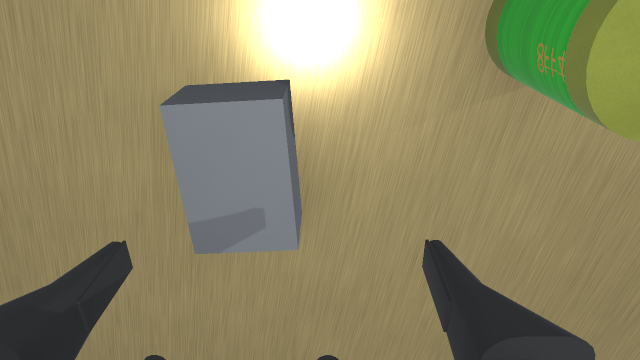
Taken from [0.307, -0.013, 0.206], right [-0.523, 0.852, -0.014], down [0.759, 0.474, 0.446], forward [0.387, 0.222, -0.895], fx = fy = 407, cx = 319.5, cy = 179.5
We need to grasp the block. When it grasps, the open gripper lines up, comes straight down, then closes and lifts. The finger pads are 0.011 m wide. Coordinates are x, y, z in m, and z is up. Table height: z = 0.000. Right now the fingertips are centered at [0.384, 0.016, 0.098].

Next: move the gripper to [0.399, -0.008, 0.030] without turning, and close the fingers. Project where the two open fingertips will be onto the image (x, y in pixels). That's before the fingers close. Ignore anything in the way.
[133, 167] and [334, 165]

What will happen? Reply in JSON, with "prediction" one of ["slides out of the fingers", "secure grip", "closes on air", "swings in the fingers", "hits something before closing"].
{"prediction": "secure grip"}
